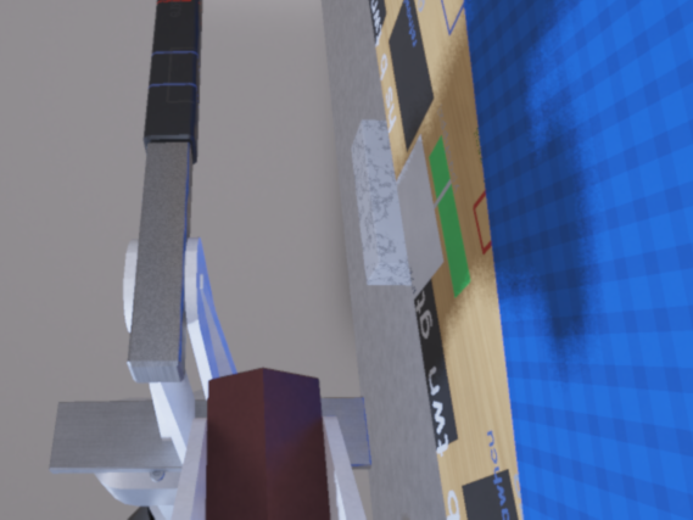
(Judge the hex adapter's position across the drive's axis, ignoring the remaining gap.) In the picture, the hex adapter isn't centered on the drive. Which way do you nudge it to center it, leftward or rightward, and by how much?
Leftward, 19 mm

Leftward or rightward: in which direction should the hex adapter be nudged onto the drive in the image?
Leftward

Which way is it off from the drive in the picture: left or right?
Right

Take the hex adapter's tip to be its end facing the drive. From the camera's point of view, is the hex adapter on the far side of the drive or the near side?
The near side

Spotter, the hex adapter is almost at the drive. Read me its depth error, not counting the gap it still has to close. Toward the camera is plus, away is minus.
+2 mm

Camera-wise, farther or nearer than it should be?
Nearer
